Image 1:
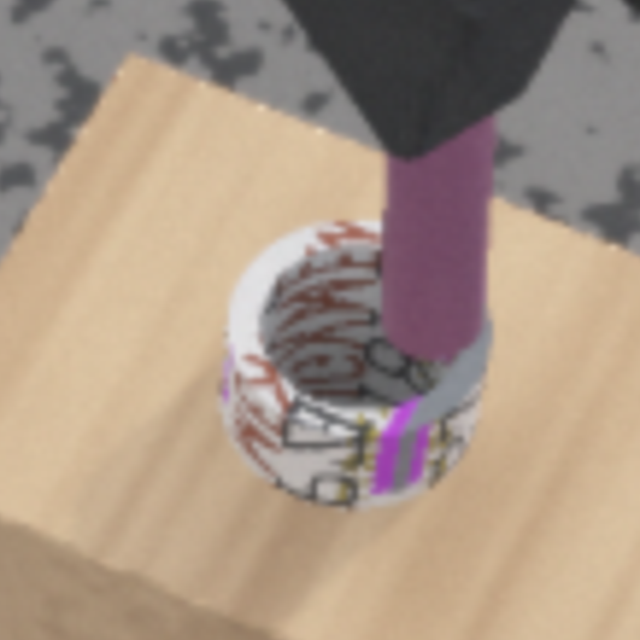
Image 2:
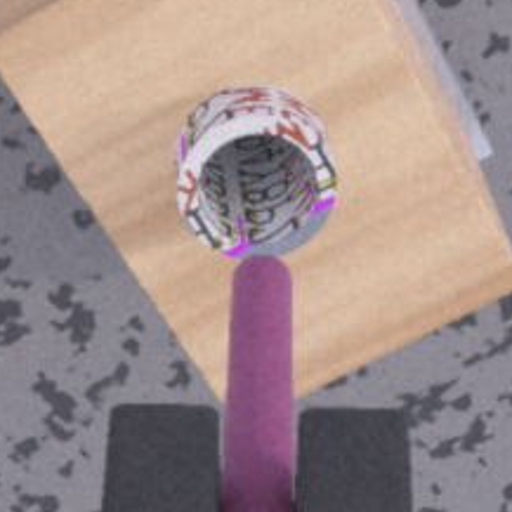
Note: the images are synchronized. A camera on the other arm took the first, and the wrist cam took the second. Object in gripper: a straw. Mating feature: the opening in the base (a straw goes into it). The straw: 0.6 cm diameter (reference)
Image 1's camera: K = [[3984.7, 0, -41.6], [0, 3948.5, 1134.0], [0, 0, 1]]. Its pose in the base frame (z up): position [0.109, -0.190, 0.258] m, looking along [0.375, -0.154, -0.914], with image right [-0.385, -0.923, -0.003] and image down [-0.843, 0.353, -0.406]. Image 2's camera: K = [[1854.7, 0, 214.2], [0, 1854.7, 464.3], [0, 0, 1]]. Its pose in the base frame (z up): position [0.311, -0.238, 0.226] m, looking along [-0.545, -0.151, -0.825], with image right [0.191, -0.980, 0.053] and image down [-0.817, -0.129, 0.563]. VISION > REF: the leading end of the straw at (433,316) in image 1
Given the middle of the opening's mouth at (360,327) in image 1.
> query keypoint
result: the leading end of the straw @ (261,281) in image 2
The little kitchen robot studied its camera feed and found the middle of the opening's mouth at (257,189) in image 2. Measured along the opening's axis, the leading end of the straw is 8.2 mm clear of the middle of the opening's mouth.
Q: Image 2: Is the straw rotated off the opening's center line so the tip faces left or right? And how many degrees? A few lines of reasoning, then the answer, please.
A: Tip at (261,281)
30 mm back along its center line: (258,441)
If it were straight, that would be at (287,450)
The difference has a component of 27.5 px left
At about 11.68 px/mm, that's 27.5 / 11.68 = 2.4 mm
Its back end leans asin(2.4 / 30) = 5° that way, so its tip points right
Answer: 5° right
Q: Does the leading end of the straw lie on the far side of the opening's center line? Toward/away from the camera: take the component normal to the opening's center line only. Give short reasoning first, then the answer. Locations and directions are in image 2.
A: Image 2: tip at (261,281), opening at (257,189)
Image 1: tip at (433,316), opening at (360,327)
Let g be the gap along the axis, d the offset away from image 2's camera, and s the offset to the right in image 2
s ≈ -1.0 mm
In image 2 it looks 9.0 mm out along the axis: 0.44 g + 0.9 d + 0.01 s = 9.0
In image 1 it looks 1.2 mm out along the axis: 0.59 g - 0.5 d + 0.64 s = 1.2
Solving: g = 8.2 mm, d = 6.0 mm
Answer: yes
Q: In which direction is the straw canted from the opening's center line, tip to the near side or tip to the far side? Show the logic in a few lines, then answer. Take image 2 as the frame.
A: Tip at (261,281)
30 mm back along its center line: (258,441)
If it were straight, that would be at (287,450)
The difference has a component of 12.0 px to the near side
At about 9.67 px/mm, that's 12.0 / 9.67 = 1.2 mm
Its back end leans asin(1.2 / 30) = 2° that way, so its tip points to the far side
Answer: far side
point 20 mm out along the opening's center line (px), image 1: (392,118)
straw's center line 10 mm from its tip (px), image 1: (436,215)
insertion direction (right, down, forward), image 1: [0.00, 0.41, 0.91]
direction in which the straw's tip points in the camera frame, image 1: [0.09, 0.38, 0.92]
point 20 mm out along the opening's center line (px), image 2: (273,285)
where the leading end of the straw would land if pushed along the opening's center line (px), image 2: (255,243)
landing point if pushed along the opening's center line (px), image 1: (418,396)
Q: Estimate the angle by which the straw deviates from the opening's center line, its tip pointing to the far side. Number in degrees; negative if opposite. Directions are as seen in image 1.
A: 2
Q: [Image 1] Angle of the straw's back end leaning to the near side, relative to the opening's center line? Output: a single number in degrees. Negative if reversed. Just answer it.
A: 2
